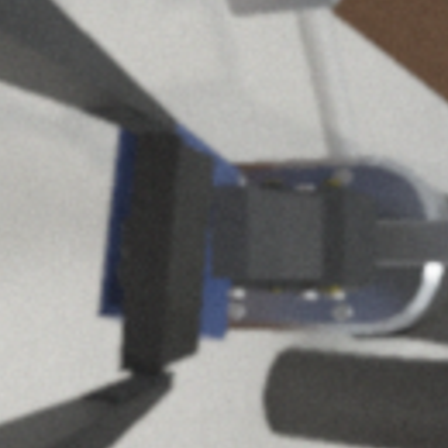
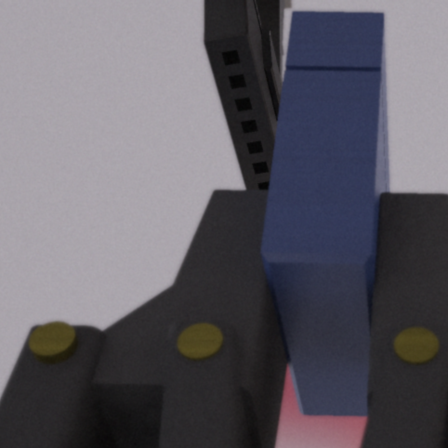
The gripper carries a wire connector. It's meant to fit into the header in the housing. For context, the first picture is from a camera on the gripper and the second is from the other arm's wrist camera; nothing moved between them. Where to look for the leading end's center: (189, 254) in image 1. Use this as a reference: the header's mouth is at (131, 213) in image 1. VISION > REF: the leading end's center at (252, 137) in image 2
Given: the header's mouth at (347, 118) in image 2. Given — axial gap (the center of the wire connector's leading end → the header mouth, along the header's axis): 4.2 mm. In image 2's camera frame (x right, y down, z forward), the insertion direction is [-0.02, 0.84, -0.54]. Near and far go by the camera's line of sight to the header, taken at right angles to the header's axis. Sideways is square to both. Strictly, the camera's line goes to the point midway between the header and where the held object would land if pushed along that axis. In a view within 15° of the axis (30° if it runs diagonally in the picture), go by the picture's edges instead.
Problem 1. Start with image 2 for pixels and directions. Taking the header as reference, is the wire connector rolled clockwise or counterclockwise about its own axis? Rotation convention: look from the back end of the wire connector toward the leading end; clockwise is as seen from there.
Clockwise

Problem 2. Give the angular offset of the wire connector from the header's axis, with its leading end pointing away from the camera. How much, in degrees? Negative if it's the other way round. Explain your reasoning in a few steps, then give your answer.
Leading end at (252, 137)
20 mm back along its center line: (248, 67)
If it were straight, that would be at (265, 46)
The difference has a component of 19.8 px farther from the camera
At about 4.18 px/mm, that's 19.8 / 4.18 = 4.7 mm
Its back end leans asin(4.7 / 20) = 14° that way, so its leading end points closer to the camera
Answer: -14

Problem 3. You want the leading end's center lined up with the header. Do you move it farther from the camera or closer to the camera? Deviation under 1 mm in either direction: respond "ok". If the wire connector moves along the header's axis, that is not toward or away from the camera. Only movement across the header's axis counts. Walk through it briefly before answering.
Image 2: leading end at (252, 137), header at (347, 118)
Image 1: leading end at (189, 254), header at (131, 213)
Let g be the gap along the axis, d the offset away from image 2's camera, and s the offset to the right in image 2
s ≈ -14.0 mm
In image 2 it looks -4.2 mm out along the axis: 0.75 g - 0.66 d - 0.04 s = -4.2
In image 1 it looks 1.8 mm across the axis (down is positive): 0.82 d + 0.58 s = 1.8
Solving: g = 4.3 mm, d = 12.1 mm
Answer: Closer

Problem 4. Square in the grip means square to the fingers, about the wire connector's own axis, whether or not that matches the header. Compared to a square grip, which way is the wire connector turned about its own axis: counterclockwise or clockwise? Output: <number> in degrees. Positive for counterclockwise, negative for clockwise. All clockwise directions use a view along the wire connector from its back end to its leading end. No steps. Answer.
-5
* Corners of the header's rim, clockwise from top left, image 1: (126, 126), (157, 123), (138, 306), (106, 305)
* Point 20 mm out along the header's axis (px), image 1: (76, 184)
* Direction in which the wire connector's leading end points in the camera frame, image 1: [0.22, -0.02, 0.97]
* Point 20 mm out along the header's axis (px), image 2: (355, 22)
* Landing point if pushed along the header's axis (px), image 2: (249, 157)
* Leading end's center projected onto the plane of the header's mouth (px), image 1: (199, 259)

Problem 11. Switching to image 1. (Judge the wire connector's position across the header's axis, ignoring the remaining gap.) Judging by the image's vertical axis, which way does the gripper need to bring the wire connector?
Up

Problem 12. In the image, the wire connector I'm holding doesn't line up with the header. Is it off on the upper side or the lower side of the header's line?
lower
